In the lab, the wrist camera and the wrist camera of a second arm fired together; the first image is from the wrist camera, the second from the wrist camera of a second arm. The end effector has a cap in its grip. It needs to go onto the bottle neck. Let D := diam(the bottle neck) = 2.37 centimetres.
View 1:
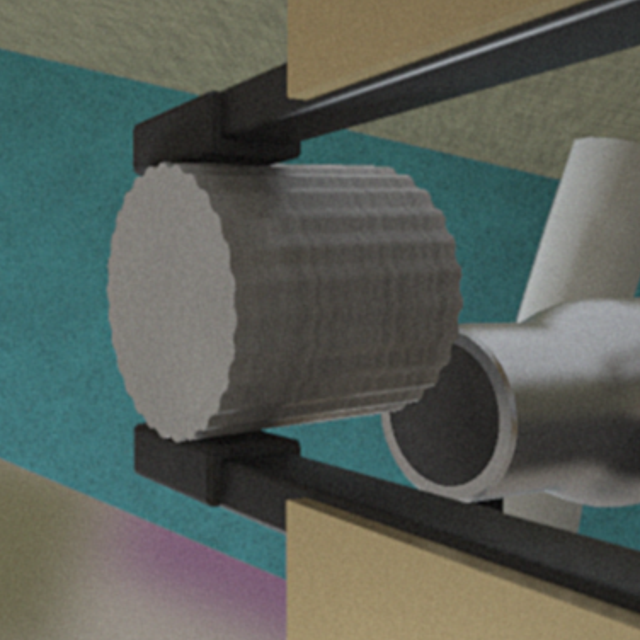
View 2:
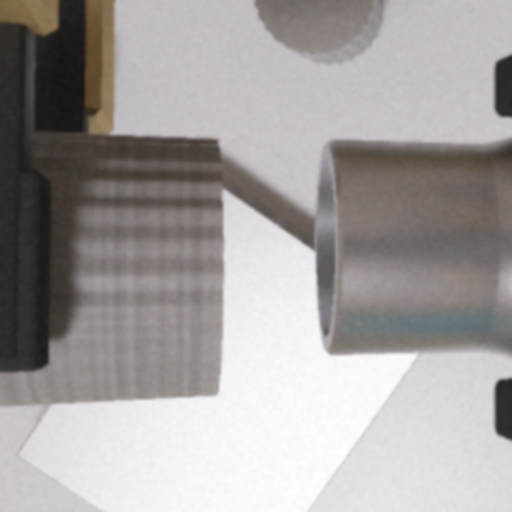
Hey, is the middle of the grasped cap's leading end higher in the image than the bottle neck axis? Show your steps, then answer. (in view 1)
Leading end at (367, 290), bottle neck at (439, 412)
Gap along the axis ≈ 11.4 mm
Pushed straight on, it lands at (434, 290)
Its miss has a component of 122.7 px toward the top of the picture
Scale that way ≈ 7.48 px/mm
Offset = 122.7 / 7.48 = 16.4 mm
So: yes

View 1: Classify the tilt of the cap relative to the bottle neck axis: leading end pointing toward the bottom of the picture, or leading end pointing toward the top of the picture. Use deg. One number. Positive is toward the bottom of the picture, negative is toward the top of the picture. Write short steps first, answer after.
Leading end at (367, 290)
20 mm back along its center line: (234, 298)
If it were straight, that would be at (234, 289)
The difference has a component of 8.8 px toward the bottom of the picture
At about 8.38 px/mm, that's 8.8 / 8.38 = 1.1 mm
Its tail end leans asin(1.1 / 20) = 3° that way, so its leading end points toward the top of the picture
So: -3

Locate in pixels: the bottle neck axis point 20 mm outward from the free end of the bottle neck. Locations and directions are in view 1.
(318, 422)

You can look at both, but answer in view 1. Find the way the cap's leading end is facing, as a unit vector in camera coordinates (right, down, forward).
[0.91, -0.06, 0.41]

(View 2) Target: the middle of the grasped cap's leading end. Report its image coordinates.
(216, 266)

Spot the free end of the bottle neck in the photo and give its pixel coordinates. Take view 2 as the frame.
(325, 247)

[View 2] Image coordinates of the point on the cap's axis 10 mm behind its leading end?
(130, 267)

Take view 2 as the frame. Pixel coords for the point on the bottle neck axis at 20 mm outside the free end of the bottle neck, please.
(130, 247)

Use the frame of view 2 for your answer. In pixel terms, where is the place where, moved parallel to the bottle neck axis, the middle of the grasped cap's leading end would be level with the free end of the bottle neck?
(311, 266)

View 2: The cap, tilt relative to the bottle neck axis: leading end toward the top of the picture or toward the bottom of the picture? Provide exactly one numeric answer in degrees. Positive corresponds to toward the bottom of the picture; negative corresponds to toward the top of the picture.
0
